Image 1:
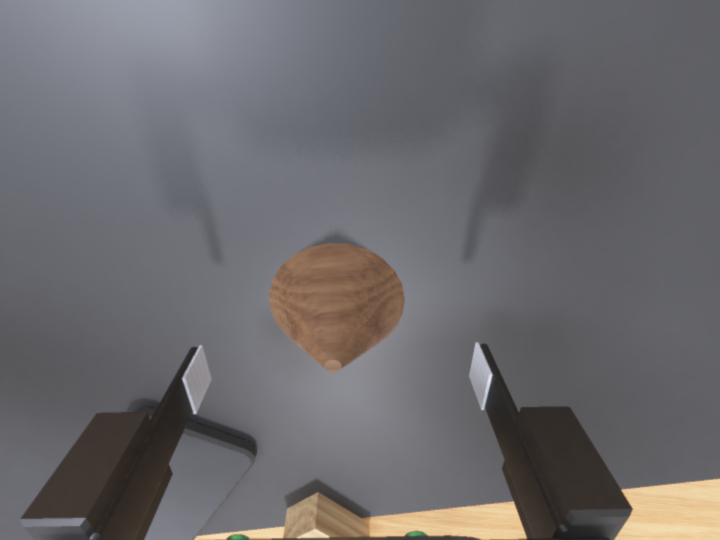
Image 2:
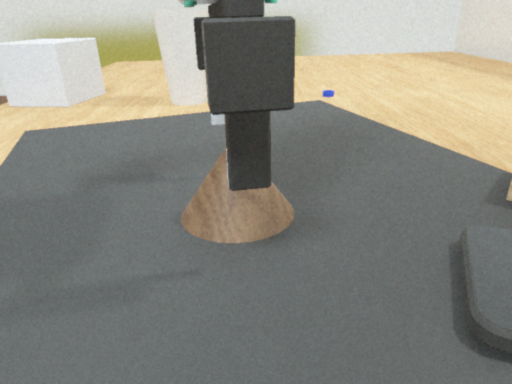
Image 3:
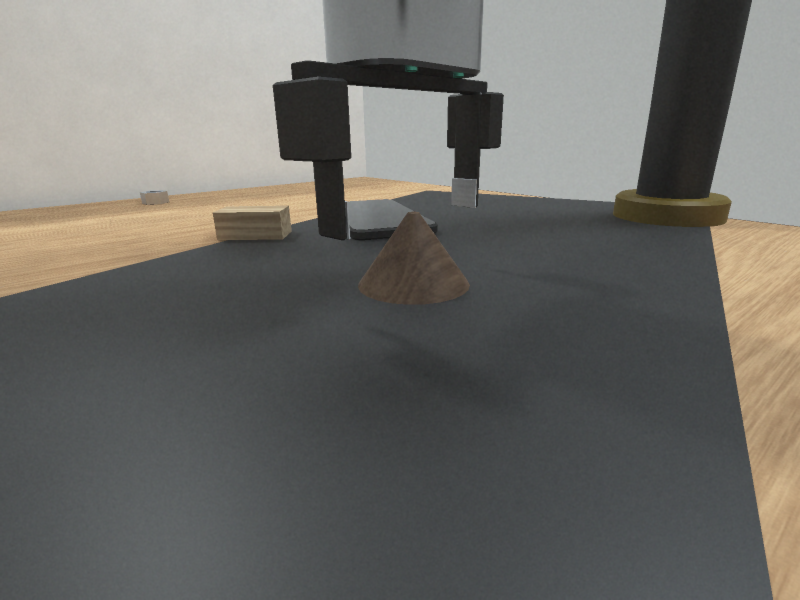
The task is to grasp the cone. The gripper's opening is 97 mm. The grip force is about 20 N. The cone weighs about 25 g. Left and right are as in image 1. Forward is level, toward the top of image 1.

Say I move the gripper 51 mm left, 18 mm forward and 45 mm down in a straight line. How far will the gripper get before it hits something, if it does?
About 40 mm
